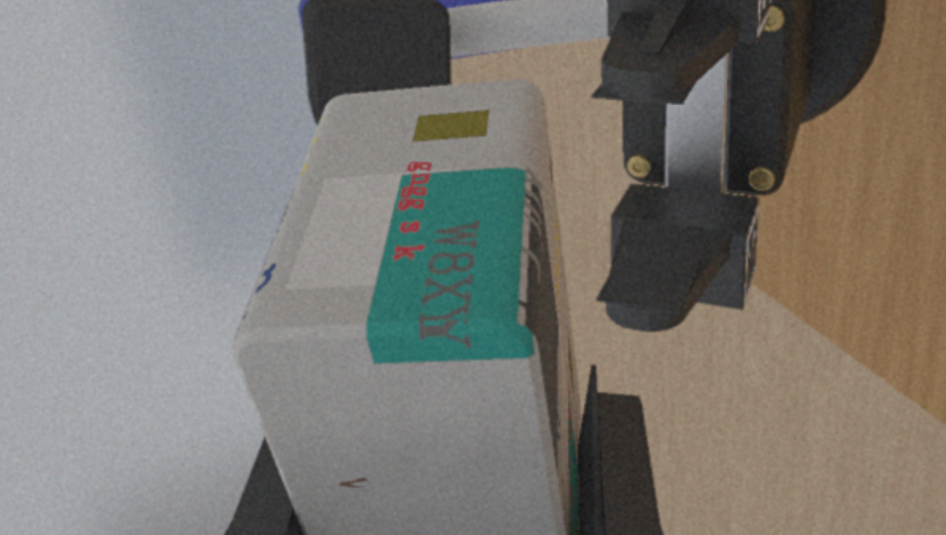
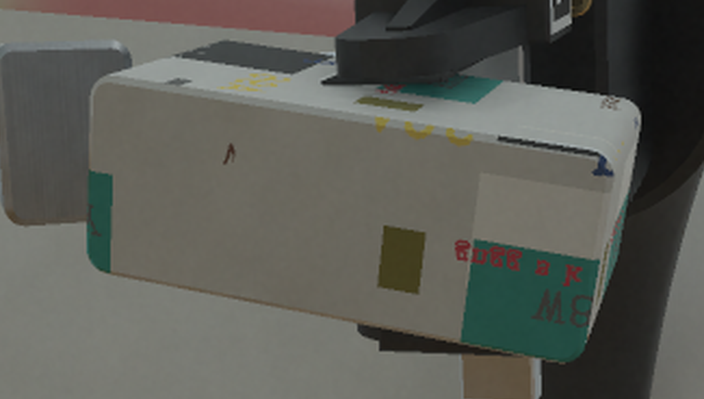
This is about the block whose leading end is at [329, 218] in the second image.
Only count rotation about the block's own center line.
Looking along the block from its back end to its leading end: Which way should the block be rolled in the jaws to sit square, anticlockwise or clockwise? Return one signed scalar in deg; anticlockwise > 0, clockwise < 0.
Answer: -10.3
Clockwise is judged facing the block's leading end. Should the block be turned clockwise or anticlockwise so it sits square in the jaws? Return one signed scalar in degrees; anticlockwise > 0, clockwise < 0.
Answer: 10.3
